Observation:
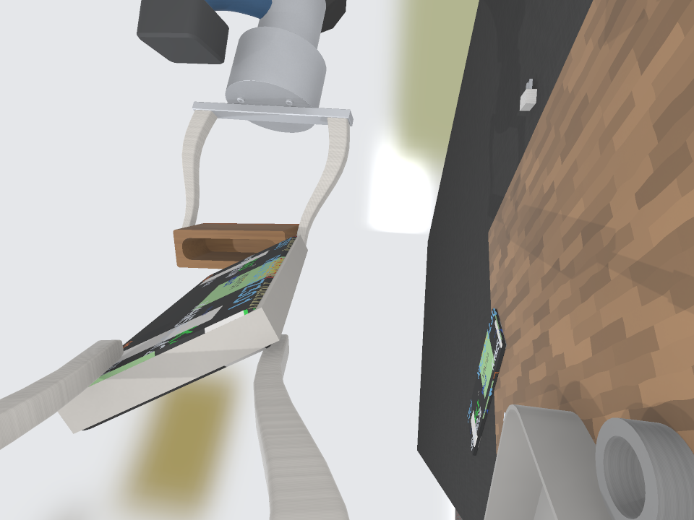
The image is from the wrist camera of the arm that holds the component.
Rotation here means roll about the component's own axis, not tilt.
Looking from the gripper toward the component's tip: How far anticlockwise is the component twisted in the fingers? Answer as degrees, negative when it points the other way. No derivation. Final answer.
24
